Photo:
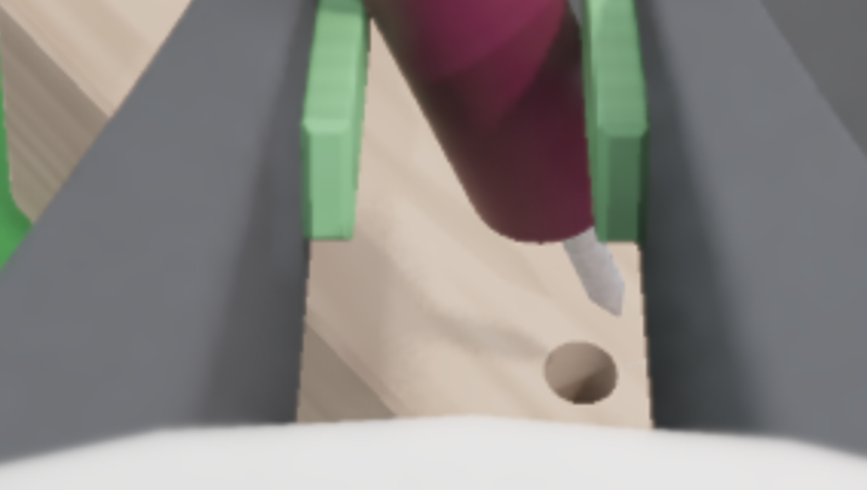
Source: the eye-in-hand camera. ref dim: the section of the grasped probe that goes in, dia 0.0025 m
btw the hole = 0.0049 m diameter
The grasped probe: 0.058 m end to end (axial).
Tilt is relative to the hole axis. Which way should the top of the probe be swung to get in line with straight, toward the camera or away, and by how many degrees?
Away from the camera, 12°
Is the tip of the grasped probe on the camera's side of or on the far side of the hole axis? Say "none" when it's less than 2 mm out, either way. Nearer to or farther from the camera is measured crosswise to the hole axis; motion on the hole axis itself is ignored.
none
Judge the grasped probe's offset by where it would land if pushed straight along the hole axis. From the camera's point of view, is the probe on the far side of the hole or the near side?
The near side
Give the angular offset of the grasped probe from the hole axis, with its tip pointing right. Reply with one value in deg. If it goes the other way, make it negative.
+17
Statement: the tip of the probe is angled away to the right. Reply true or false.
true
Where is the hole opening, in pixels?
[580, 372]
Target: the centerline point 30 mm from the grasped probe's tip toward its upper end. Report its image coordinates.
[498, 64]
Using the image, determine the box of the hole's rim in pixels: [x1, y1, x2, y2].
[543, 341, 617, 404]
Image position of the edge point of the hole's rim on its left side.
[544, 365]
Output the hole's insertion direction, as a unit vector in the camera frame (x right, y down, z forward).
[-0.04, 0.75, 0.66]
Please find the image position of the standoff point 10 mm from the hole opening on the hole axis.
[595, 280]
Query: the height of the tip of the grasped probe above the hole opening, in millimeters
9 mm
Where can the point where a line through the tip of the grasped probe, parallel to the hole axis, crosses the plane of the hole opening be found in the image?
[604, 394]
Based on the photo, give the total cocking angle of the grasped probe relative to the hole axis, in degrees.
21°
